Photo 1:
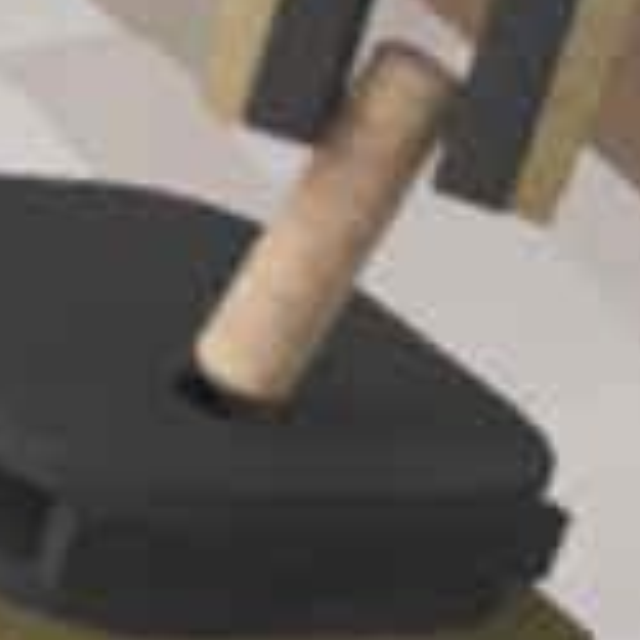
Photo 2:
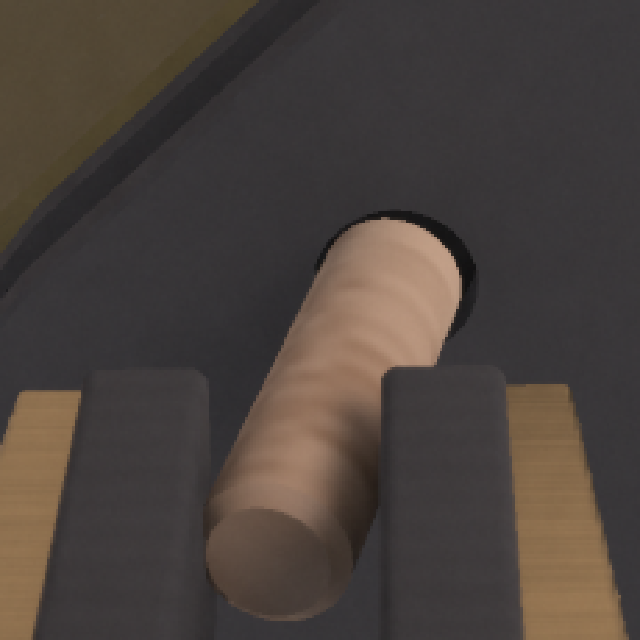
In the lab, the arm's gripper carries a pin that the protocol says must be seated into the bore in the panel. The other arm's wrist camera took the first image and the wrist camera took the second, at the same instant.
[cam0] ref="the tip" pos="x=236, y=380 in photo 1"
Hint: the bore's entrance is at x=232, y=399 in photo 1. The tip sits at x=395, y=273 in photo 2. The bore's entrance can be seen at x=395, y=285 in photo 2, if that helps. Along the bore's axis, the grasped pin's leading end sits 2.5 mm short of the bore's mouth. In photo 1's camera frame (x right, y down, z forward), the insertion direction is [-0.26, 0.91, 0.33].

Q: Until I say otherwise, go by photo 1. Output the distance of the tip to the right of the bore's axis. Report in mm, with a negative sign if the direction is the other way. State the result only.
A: 0
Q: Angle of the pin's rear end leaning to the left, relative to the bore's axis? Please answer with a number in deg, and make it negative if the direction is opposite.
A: -12.3
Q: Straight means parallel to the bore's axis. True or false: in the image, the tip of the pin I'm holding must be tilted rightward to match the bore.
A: True
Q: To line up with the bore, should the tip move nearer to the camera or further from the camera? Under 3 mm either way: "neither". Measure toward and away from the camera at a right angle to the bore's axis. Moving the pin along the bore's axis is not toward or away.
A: neither
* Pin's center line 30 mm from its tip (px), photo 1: x=417, y=78
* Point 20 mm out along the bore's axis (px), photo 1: x=302, y=183
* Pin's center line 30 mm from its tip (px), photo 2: x=275, y=545
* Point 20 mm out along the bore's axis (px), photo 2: x=395, y=447
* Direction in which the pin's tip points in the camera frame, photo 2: [0.19, -0.42, 0.89]
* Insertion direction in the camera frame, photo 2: [-0.02, -0.39, 0.92]
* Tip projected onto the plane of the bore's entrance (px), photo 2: x=395, y=255
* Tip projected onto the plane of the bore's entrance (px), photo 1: x=227, y=406
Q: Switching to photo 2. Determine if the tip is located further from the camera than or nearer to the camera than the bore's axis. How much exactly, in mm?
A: Nearer, 2 mm
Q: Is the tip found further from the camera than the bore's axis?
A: No
